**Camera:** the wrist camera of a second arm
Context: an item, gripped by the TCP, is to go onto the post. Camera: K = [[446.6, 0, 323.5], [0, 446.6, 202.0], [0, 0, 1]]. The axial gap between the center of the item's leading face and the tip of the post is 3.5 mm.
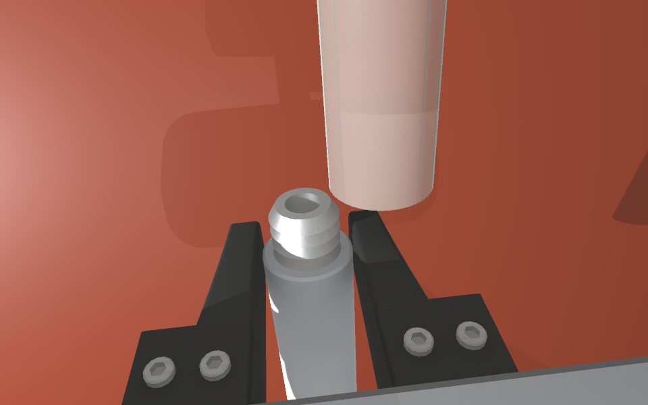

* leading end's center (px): x=380, y=183
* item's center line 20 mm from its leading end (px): x=380, y=85
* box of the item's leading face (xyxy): [329, 160, 432, 211]

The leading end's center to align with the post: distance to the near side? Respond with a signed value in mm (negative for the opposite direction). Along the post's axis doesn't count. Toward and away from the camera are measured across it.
0.5
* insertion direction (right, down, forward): [0.06, 0.83, 0.56]
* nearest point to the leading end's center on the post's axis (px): x=301, y=188
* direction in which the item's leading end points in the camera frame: [0.06, 0.85, 0.52]

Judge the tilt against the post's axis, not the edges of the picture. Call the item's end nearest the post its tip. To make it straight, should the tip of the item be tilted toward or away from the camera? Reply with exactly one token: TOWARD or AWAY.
AWAY

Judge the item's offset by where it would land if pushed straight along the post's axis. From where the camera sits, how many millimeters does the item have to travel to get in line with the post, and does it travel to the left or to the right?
16.0 mm, to the left
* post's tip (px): x=302, y=202
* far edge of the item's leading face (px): x=375, y=161
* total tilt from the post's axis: 2°
